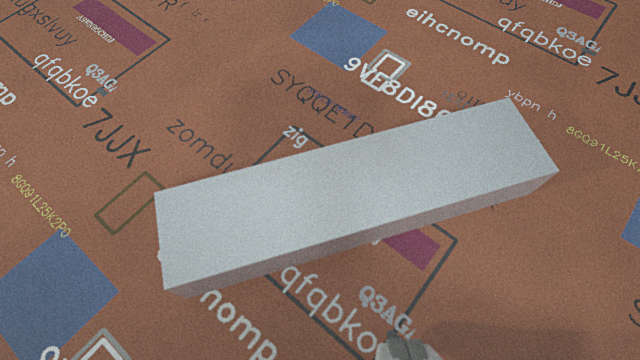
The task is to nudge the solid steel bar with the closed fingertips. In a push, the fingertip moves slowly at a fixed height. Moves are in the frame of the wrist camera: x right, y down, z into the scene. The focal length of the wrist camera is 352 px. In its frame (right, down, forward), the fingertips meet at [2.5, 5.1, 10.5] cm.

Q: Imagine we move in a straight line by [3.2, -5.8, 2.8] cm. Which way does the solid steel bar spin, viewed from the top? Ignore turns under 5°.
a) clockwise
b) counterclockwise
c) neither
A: b

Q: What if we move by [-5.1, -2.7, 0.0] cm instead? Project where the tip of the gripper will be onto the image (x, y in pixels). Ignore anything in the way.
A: [233, 259]
